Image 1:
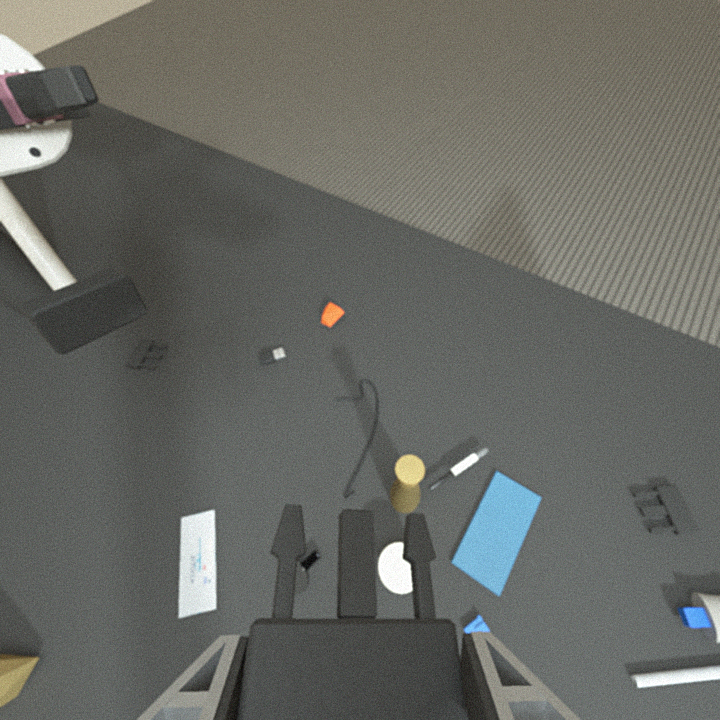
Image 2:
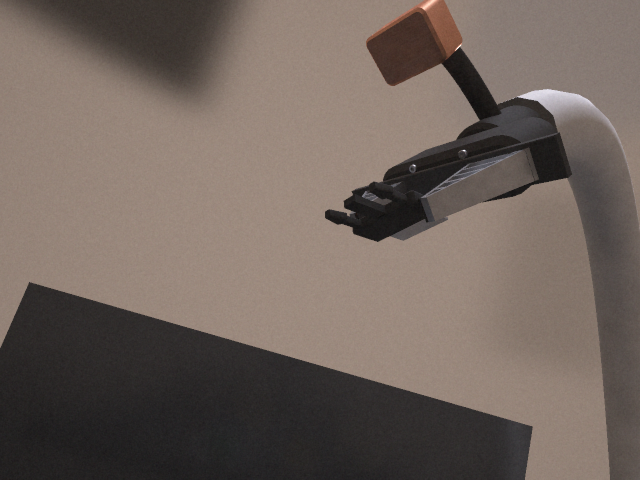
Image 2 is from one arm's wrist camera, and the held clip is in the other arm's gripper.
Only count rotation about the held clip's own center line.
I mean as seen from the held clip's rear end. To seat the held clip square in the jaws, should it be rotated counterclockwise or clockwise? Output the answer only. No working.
counterclockwise

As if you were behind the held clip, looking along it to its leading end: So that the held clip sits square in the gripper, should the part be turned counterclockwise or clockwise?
counterclockwise

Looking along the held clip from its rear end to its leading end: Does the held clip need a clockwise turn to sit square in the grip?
no

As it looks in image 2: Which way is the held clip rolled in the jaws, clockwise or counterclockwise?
counterclockwise
